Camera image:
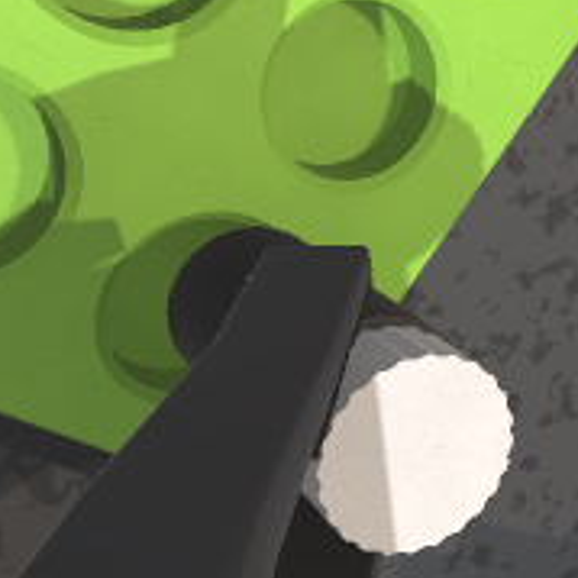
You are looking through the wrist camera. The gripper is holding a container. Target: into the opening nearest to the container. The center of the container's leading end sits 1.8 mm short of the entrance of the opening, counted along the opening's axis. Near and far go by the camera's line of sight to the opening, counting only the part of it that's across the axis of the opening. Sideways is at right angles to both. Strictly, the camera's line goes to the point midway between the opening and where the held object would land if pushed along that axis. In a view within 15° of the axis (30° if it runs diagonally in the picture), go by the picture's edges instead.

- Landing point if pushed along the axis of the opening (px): [245, 299]
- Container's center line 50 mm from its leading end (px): [361, 403]
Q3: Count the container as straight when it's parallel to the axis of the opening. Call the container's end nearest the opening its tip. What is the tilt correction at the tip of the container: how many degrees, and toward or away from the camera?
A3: 8° toward the camera
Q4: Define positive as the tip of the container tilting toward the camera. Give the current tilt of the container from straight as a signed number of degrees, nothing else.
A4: -8
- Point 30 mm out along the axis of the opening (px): [278, 386]
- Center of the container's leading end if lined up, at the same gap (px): [211, 316]
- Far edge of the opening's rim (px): [264, 367]
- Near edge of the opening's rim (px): [145, 250]
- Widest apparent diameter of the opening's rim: 199 px
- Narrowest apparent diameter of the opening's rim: 165 px
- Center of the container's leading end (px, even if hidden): [249, 303]
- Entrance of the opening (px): [208, 312]
